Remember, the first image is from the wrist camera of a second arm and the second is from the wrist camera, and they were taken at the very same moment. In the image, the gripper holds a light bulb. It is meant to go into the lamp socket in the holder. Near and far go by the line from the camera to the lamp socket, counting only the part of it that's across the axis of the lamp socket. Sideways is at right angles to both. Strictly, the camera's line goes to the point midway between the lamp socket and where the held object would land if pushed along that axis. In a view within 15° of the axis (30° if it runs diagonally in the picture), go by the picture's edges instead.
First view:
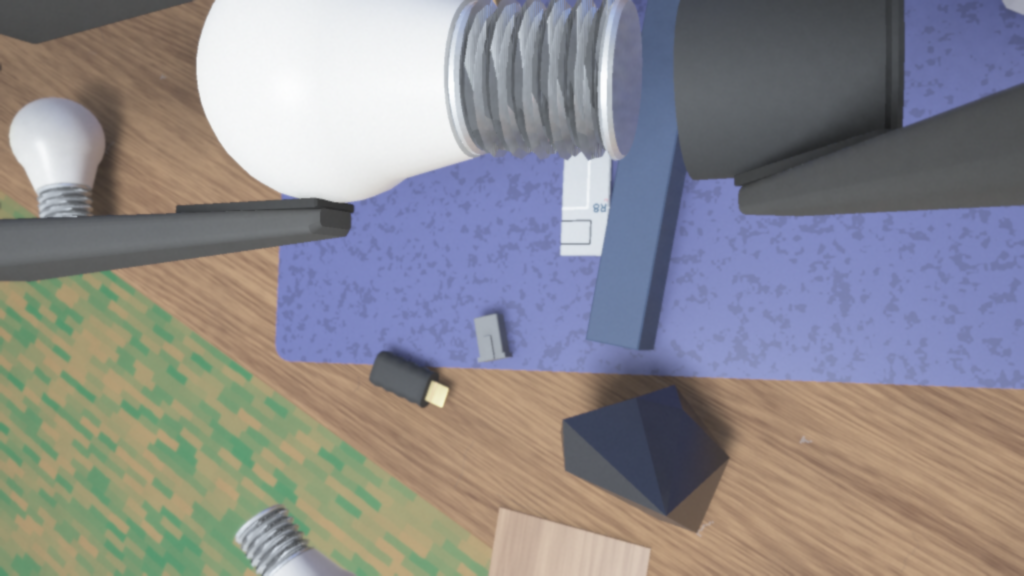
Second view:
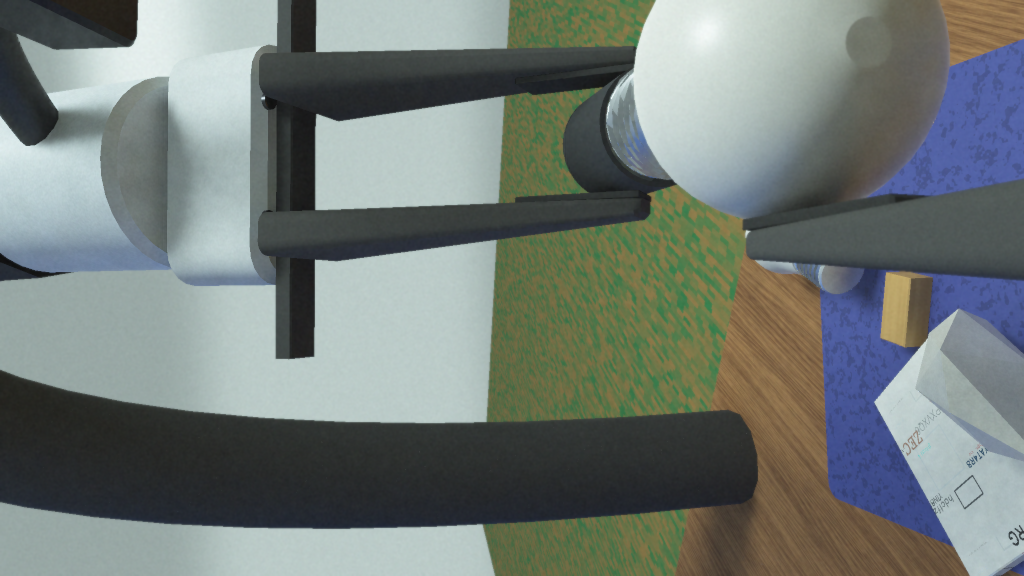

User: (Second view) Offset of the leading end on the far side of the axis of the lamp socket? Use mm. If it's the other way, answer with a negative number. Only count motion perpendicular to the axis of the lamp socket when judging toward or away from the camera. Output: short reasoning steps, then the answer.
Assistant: The second view: leading end at [660, 121], lamp socket at [658, 124]
The first view: leading end at [628, 79], lamp socket at [692, 88]
Let g be the gap along the axis, d the offset away from the second view's camera, and s the offset downward in the second view
s ≈ -0.5 mm
In the second view it looks 0.8 mm out along the axis: 0.44 g + 0.9 d = 0.8
In the first view it looks 9.8 mm out along the axis: 0.98 g - 0.13 d - 0.12 s = 9.8
Solving: g = 9.4 mm, d = -3.7 mm
Answer: -3.7
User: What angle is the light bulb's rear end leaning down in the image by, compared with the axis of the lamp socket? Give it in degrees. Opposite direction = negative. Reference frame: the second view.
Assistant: 2
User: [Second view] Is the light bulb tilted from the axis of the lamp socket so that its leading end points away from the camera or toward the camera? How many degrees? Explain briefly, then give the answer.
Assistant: If it were straight, the light bulb would be seen about 27° from end-on
It's seen about 21° from end-on
Its rear end leans 27 - 21 = 6° toward the camera, so its leading end points away from the camera
Answer: 6 deg away
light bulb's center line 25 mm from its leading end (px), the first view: [480, 79]
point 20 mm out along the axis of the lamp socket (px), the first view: [571, 100]
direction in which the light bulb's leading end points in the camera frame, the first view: [0.94, 0.09, -0.32]
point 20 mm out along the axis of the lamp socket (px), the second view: [698, 104]
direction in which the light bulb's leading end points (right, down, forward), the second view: [-0.15, -0.08, 0.99]
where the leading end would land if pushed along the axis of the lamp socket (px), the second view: [644, 129]
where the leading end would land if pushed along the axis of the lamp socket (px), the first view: [688, 73]
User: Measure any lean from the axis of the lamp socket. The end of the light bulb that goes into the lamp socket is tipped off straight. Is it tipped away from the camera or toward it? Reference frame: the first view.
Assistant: away
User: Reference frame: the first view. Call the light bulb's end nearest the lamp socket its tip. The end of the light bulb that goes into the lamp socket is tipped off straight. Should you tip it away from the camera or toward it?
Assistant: toward
